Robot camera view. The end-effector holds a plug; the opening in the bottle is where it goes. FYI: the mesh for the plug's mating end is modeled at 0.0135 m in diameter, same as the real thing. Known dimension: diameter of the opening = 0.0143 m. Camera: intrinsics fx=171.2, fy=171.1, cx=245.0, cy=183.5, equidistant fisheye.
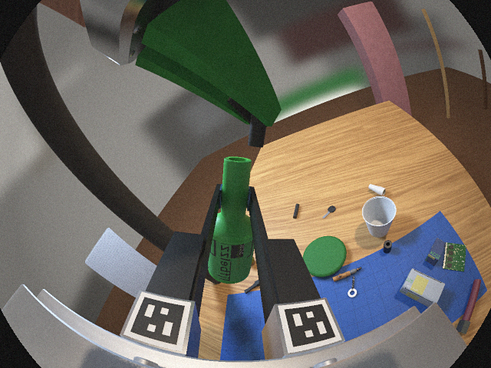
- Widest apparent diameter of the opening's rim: 19 px
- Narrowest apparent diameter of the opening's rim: 4 px
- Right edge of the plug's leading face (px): [263, 147]
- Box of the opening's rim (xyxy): [228, 157, 247, 161]
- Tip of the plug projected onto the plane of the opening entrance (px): [254, 157]
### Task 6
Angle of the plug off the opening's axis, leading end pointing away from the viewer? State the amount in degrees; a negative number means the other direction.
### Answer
+1
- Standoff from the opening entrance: 10 mm
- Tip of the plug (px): [255, 145]
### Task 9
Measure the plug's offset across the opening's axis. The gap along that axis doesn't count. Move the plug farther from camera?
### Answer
No
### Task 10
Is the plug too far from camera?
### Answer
Yes
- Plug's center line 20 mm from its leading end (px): [258, 121]
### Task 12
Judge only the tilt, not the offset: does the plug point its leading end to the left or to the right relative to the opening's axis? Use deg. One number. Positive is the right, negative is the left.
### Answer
-1
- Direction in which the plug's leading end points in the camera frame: [-0.12, 0.93, 0.35]
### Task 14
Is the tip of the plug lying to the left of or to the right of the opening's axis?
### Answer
Right
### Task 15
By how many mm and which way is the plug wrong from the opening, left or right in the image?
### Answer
12 mm right
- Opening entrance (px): [238, 159]
